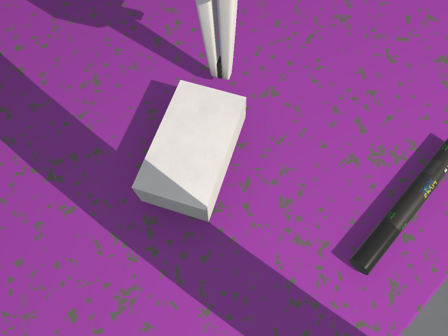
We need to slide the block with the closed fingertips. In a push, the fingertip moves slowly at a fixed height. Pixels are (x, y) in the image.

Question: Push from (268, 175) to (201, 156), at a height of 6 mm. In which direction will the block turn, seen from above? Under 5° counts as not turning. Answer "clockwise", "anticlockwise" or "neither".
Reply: neither
